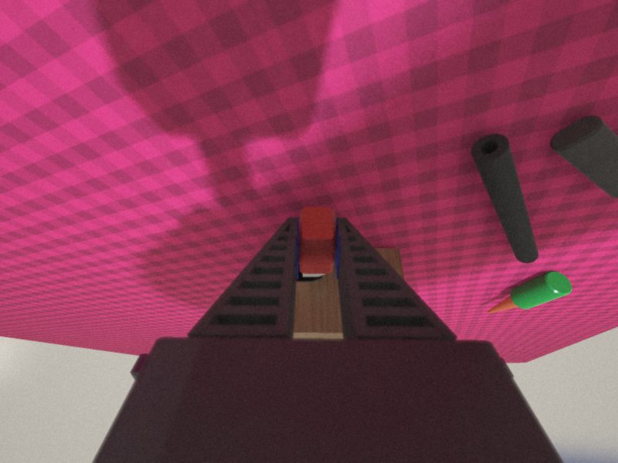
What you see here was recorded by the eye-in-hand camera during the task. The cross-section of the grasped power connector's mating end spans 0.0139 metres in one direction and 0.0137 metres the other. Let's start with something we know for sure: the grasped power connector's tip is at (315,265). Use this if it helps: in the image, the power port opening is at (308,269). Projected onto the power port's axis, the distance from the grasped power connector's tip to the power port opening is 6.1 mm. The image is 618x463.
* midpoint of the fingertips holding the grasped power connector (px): (316,232)
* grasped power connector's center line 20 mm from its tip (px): (316,249)
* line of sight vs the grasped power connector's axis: 24°
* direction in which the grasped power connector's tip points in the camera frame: [0.00, 0.51, 0.86]
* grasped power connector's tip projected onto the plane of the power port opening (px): (315,269)
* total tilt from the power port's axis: 0°
